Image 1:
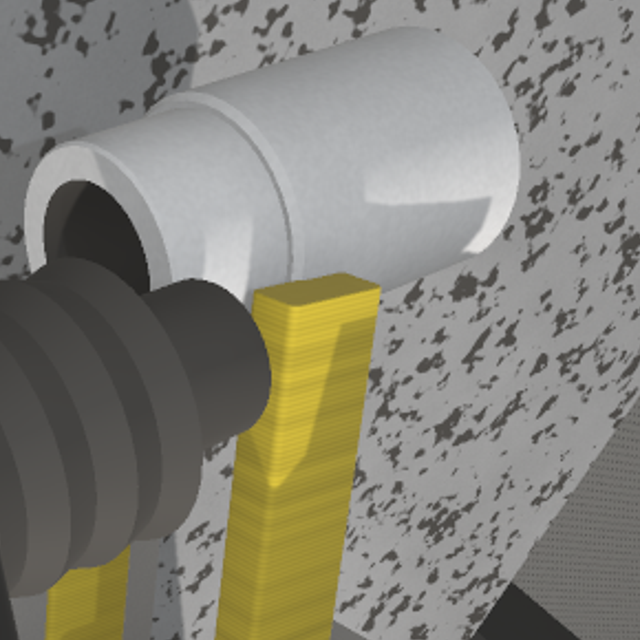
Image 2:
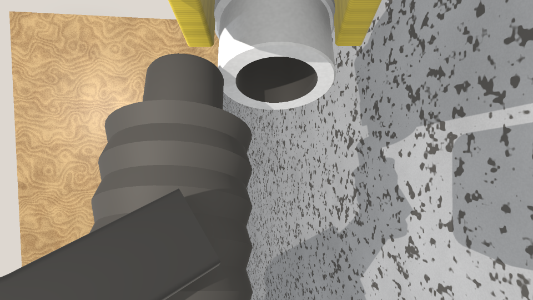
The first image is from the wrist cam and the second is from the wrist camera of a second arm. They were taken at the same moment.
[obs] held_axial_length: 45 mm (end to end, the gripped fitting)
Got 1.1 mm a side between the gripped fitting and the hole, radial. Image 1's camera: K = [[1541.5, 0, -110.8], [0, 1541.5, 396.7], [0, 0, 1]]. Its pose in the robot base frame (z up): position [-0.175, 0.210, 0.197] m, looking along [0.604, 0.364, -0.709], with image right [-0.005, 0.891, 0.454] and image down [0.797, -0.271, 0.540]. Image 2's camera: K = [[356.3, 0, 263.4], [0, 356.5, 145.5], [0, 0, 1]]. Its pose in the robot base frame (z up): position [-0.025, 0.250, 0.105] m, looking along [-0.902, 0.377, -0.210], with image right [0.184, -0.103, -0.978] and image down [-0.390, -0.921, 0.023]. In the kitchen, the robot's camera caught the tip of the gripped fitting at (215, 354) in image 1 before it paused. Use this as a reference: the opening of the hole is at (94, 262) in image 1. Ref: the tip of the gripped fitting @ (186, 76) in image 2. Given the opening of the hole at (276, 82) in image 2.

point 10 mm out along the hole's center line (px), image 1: (16, 290)
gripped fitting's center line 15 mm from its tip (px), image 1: (91, 404)
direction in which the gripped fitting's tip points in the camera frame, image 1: [0.85, -0.32, 0.42]
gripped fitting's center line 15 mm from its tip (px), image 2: (180, 141)
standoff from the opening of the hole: 0.4 mm
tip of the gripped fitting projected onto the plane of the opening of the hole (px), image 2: (186, 74)
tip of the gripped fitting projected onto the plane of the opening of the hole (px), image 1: (219, 353)
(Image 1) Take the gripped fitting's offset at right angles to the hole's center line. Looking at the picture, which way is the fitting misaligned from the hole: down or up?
Down
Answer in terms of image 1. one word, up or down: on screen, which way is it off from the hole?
down
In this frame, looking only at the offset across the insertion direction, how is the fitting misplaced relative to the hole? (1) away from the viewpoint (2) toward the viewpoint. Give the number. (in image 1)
2
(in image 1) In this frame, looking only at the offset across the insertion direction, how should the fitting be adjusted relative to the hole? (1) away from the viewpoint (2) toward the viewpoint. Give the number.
1
